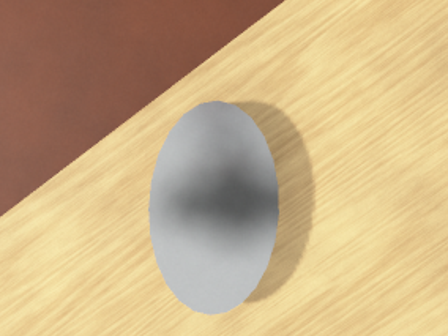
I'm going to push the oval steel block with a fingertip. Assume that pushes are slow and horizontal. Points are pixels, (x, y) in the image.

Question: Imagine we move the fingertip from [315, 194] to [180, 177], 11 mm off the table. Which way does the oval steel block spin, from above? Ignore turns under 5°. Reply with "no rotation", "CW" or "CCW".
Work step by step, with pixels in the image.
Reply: In the image, it goes mostly left.
The center of mass is at [214, 208].
The push's line passes above the center of mass.
Pushing left, above the center of mass, turns it counterclockwise.
Answer: CCW
